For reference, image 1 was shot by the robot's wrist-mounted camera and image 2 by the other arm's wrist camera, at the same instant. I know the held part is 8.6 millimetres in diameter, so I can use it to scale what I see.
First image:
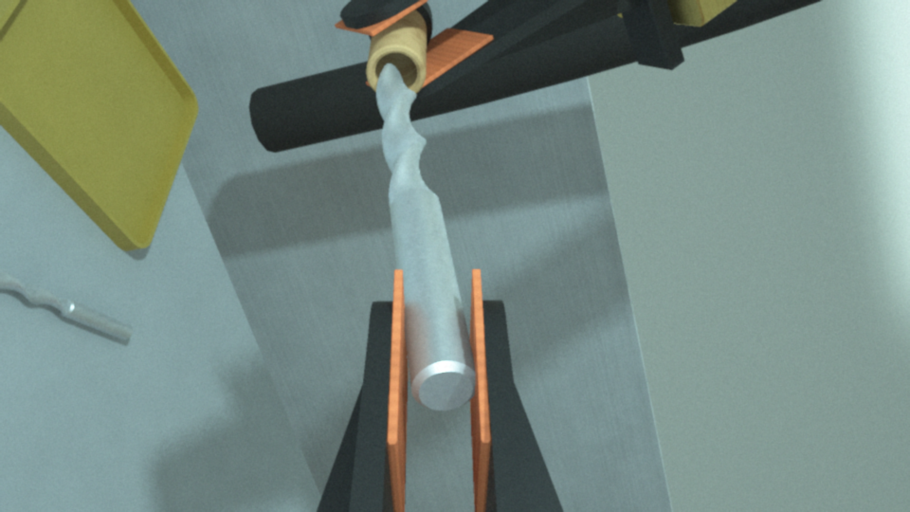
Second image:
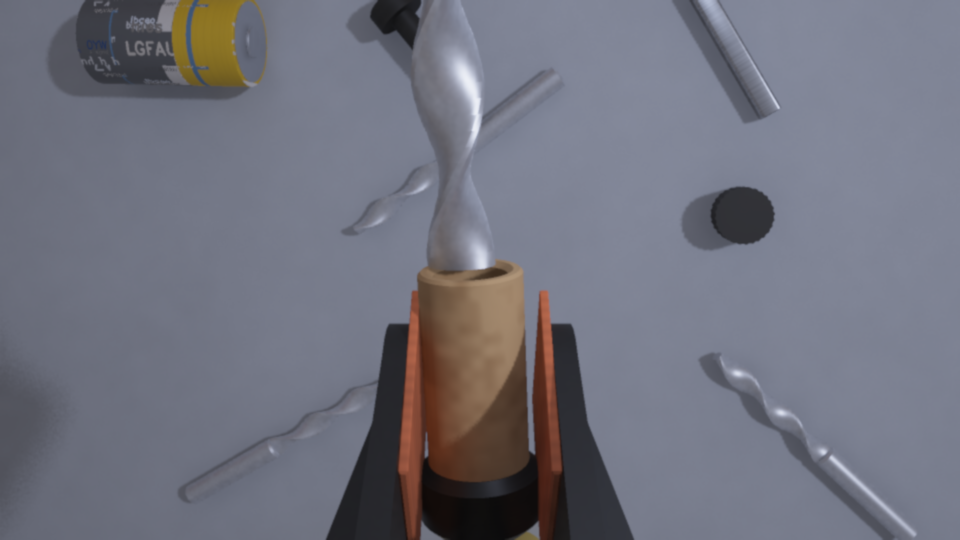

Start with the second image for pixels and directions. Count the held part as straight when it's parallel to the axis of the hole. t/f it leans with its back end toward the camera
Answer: true

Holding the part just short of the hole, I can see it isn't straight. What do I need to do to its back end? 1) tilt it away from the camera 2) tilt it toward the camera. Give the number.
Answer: 1

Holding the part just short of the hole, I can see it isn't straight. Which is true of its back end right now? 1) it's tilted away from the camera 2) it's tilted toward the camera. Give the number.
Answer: 2

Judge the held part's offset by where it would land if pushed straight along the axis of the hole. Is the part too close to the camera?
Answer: No.

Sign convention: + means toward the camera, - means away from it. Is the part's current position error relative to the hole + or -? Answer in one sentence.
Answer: The error is -.

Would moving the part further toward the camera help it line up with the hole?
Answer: Yes

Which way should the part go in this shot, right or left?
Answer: It should go right.

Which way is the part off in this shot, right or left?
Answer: It's off to the left.

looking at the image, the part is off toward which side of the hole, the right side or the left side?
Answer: the left side
